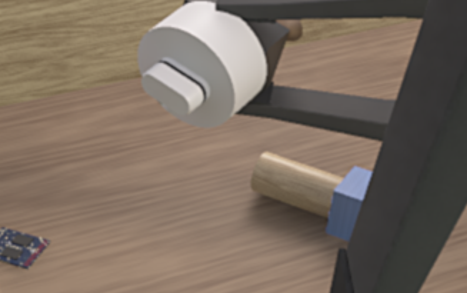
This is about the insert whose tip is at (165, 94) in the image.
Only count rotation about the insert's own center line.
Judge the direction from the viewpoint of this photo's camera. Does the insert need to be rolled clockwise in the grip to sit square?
no
